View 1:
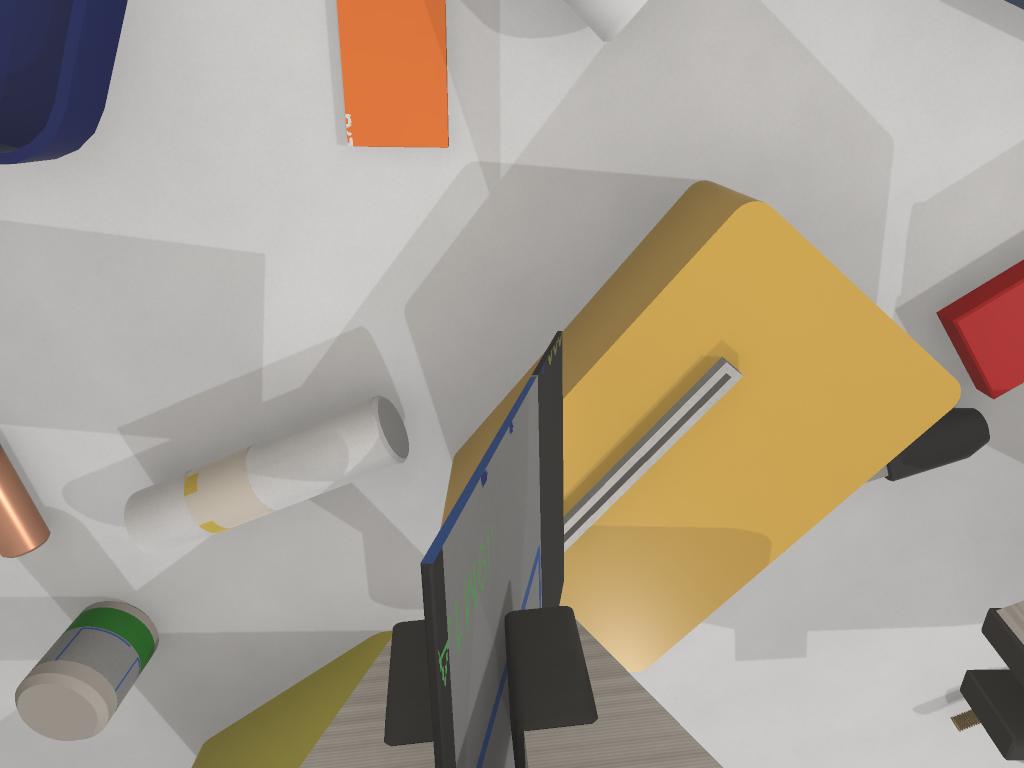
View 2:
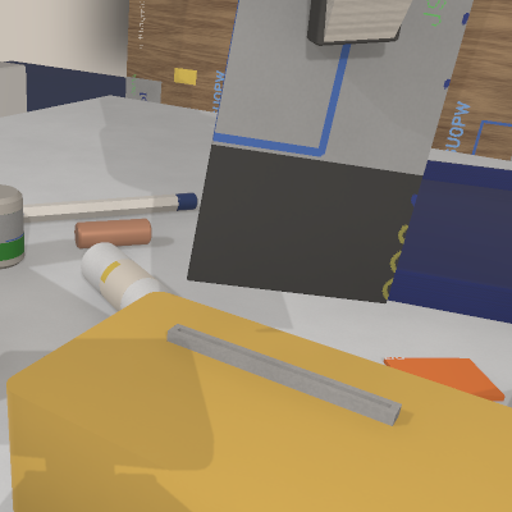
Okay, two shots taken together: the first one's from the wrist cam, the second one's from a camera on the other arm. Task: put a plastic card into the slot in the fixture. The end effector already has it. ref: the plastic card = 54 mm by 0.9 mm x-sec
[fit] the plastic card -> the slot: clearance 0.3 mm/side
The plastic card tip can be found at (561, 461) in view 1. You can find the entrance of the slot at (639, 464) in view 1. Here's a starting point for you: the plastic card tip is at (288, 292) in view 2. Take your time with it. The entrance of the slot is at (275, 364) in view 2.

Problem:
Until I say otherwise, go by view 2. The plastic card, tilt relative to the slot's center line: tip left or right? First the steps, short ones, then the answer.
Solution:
Tip at (288, 292)
50 mm back along its center line: (336, 88)
If it were straight, that would be at (324, 89)
The difference has a component of 12.7 px right
At about 4.55 px/mm, that's 12.7 / 4.55 = 2.8 mm
Its back end leans asin(2.8 / 50) = 3° that way, so its tip points left
=> left
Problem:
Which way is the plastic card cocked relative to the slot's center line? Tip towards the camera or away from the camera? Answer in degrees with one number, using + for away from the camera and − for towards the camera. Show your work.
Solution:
If it were straight, the plastic card would be seen about 65° from end-on
It's seen about 77° from end-on
Its back end leans 77 - 65 = 12° away from the camera, so its tip points towards the camera
=> -12
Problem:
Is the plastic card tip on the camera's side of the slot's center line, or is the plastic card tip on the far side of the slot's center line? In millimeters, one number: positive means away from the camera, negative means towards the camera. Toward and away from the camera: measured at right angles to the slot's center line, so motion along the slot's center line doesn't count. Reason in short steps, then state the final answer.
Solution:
View 2: tip at (288, 292), slot at (275, 364)
View 1: tip at (561, 461), slot at (639, 464)
Let g be the gap along the axis, d the offset away from view 2's camera, and s the offset to the right in view 2
s ≈ 0.0 mm
In view 2 it looks 18.9 mm out along the axis: 0.86 g + 0.51 d = 18.9
In view 1 it looks -5.1 mm out along the axis: 0.52 g - 0.55 d - 0.66 s = -5.1
Solving: g = 10.6 mm, d = 19.3 mm
=> 19.3
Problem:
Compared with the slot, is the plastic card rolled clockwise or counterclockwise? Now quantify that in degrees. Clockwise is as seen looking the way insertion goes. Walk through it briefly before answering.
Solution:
Across its tip, its midline runs from (192, 280) to (380, 302)
Matched to the slot, that would run from (201, 267) to (389, 321)
So it's rolled about 41° counterclockwise
=> counterclockwise, 41°
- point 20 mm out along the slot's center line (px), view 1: (656, 515)
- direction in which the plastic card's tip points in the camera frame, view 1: [0.18, -0.27, 0.95]
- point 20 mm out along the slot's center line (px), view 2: (288, 289)
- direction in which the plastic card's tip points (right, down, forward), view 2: [-0.14, 0.94, 0.31]
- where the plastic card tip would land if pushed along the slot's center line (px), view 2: (281, 328)
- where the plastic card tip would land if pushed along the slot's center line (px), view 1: (558, 437)
